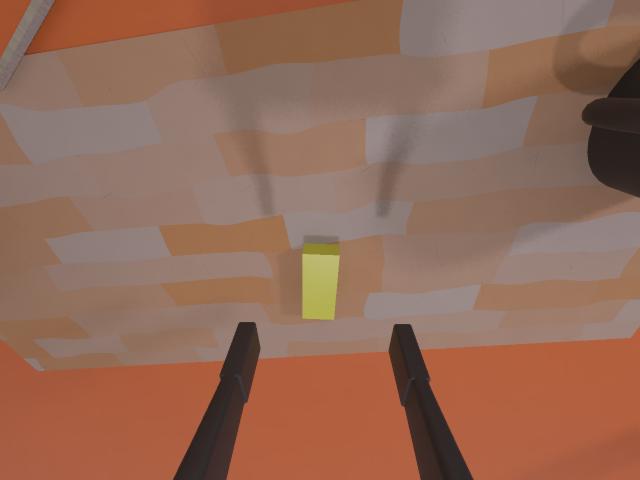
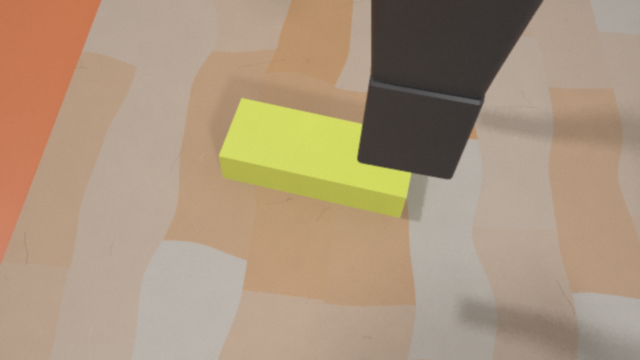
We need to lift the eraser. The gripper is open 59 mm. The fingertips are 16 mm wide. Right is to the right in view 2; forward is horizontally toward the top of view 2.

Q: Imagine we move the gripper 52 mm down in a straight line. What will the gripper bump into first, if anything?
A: Nothing
